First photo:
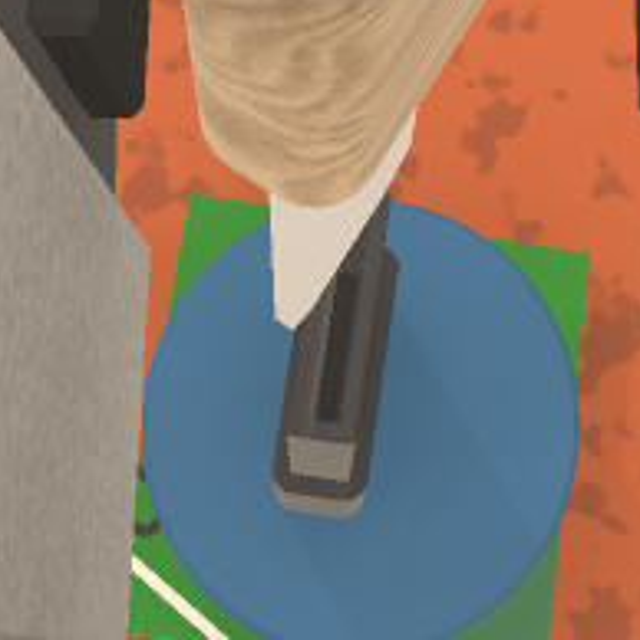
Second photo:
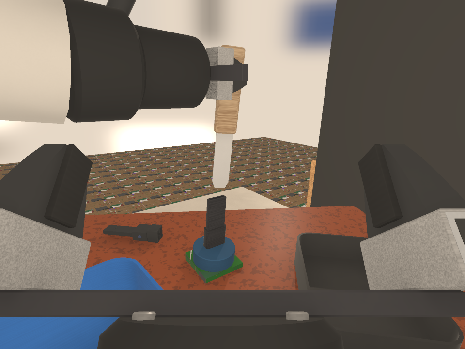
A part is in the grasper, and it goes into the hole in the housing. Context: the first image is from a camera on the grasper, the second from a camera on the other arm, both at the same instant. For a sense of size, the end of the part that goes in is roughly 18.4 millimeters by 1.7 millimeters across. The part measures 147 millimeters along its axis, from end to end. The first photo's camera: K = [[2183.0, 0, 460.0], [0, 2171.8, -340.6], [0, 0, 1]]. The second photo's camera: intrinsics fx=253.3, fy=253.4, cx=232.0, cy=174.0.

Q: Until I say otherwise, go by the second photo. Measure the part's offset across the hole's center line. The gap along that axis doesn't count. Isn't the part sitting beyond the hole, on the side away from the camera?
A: Yes
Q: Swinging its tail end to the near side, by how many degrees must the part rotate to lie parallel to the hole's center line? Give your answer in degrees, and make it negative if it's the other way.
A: 1.2
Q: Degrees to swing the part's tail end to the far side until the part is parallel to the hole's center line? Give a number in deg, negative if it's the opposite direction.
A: -1.2
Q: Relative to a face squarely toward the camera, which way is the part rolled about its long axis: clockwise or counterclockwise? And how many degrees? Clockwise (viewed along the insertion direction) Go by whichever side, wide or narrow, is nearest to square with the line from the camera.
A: Can't tell exactly from this view: probably between 8.0° clockwise and 22.0° counterclockwise. I'd look again from closer, or from another side.
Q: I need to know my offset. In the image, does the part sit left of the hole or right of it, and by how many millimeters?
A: Right of it, 3 mm
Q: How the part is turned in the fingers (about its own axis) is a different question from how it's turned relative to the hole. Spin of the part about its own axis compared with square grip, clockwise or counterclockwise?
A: clockwise
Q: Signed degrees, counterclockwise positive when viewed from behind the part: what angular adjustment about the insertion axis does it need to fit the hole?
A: +23.7
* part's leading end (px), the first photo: [342, 250]
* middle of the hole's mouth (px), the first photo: [340, 310]
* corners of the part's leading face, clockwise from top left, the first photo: [373, 192], [382, 197], [310, 310], [302, 305]
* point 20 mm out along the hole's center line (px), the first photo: [343, 273]
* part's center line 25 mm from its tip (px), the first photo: [348, 181]
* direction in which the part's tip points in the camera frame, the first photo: [-0.07, 0.46, 0.89]
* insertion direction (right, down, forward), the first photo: [-0.06, 0.43, 0.90]
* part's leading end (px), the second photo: [219, 187]
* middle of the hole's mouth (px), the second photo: [216, 197]
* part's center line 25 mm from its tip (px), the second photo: [221, 167]
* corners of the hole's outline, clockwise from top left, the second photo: [208, 199], [223, 195], [224, 196], [210, 200]
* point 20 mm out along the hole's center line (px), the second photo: [217, 181]
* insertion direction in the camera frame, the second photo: [-0.07, 0.93, 0.36]
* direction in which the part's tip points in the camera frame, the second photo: [-0.10, 0.93, 0.34]
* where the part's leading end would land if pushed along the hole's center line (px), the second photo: [219, 197]
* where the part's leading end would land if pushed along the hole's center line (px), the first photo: [341, 273]
